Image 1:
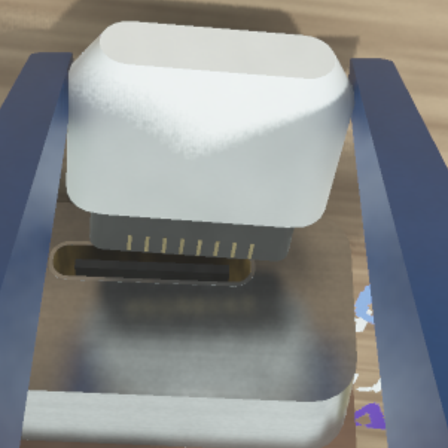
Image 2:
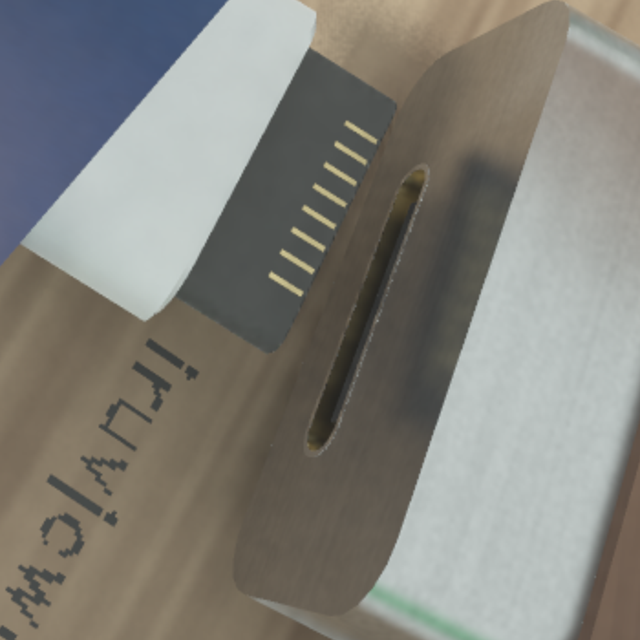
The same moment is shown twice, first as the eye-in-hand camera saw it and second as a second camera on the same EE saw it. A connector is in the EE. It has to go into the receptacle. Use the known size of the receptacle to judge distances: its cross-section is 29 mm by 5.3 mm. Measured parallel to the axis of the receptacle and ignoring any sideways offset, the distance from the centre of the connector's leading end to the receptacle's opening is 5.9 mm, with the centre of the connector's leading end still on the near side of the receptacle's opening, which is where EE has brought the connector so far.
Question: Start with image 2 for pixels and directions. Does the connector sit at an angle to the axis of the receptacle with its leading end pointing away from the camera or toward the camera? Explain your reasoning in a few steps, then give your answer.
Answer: If it were straight, the connector would be seen about 71° from end-on
It's seen about 76° from end-on
Its tail end leans 76 - 71 = 5° away from the camera, so its leading end points toward the camera
So: toward
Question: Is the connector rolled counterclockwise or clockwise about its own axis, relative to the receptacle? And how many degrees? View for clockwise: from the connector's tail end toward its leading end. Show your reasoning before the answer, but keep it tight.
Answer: Across its leading end, its midline runs from (271, 353) to (392, 105)
Matched to the receptacle, that would run from (270, 353) to (393, 104)
So it's rolled about 1° counterclockwise
So: counterclockwise, 1 degree
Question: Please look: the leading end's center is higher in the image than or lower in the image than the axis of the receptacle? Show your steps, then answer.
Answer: Leading end at (334, 224), receptacle at (367, 304)
Gap along the axis ≈ 5.9 mm
Pushed straight in, it lands at (387, 252)
Its miss has a component of 54.8 px up in the image
Scale that way ≈ 10.61 px/mm
Offset = 54.8 / 10.61 = 5.2 mm
So: higher
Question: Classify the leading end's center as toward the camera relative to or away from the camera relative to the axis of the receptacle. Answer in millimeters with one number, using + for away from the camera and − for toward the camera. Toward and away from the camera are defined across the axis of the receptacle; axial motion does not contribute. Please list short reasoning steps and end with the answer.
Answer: Image 2: leading end at (334, 224), receptacle at (367, 304)
Image 1: leading end at (189, 242), receptacle at (151, 263)
Let g be the gap along the axis, d the offset away from image 2's camera, and s the offset downward in image 2
s ≈ -5.2 mm
In image 2 it looks 6.1 mm out along the axis: 0.93 g + 0.37 d + 0.01 s = 6.1
In image 1 it looks 2.6 mm out along the axis: 0.52 g + 0.77 d + 0.36 s = 2.6
Solving: g = 5.9 mm, d = 1.8 mm
So: 1.8
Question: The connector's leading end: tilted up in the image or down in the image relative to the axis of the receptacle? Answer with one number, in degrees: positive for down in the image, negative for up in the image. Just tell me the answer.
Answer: 4
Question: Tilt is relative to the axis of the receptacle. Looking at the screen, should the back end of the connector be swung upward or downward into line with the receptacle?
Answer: downward
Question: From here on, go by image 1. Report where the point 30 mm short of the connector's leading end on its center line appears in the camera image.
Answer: (210, 100)
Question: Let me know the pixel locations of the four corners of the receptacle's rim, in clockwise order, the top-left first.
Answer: (56, 243), (250, 251), (250, 283), (51, 275)
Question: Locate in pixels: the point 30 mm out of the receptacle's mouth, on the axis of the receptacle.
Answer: (146, 136)
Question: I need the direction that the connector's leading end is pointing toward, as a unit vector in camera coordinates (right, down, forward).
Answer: [-0.10, 0.71, 0.70]
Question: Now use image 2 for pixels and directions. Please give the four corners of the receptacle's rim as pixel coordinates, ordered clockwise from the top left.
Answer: (404, 176), (431, 166), (327, 449), (302, 449)
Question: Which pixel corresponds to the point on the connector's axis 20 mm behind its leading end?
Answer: (156, 111)
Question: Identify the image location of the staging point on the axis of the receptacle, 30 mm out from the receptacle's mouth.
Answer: (88, 154)
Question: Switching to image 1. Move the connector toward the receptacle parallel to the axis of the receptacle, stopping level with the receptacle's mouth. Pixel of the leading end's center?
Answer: (189, 264)
